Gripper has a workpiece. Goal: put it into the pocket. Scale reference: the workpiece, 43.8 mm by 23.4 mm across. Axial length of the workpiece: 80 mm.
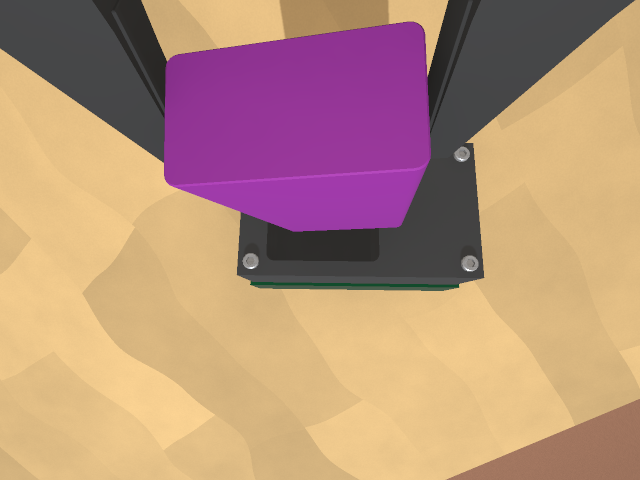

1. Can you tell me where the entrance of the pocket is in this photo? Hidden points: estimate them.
(322, 230)
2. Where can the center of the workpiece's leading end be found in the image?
(343, 199)
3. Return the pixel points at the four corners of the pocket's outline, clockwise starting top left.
(268, 201), (378, 201), (379, 261), (265, 260)
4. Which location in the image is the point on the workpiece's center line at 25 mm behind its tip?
(334, 184)
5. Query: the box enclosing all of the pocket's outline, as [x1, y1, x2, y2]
[265, 201, 379, 261]
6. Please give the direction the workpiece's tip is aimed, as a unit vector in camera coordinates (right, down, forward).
[0.18, 0.07, 0.98]
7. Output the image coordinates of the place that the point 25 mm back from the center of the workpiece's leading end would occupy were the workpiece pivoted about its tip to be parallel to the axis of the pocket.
(346, 174)
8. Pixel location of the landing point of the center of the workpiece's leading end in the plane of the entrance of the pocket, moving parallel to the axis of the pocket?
(342, 205)
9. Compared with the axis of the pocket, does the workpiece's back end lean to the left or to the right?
Left
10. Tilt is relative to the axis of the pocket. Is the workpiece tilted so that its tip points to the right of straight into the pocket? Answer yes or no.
yes
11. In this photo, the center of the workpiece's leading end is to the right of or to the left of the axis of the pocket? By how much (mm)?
8 mm right
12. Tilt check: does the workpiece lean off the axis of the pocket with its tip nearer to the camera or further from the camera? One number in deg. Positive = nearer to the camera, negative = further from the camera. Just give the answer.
-8
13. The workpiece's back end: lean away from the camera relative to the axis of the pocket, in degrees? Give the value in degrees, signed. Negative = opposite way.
-8
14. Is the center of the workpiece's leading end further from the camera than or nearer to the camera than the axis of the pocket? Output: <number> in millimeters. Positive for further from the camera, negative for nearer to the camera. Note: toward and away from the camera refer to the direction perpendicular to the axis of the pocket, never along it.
11
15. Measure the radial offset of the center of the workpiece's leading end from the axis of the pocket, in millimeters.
13
